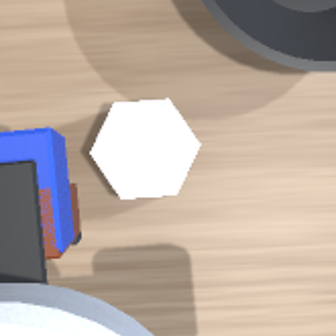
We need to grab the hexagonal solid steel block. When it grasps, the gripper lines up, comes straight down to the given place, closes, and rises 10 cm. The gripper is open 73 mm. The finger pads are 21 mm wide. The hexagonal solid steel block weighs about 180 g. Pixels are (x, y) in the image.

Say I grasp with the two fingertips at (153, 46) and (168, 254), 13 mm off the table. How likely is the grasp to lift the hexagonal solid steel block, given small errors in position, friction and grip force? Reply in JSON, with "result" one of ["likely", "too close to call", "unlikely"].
{"result": "likely"}
